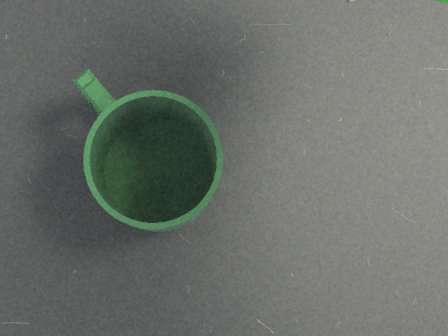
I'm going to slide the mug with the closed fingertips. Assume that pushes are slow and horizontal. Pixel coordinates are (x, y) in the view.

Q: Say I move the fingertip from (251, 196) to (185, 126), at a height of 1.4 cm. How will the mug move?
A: It slides, and turns counterclockwise by about 30° (seen from above).
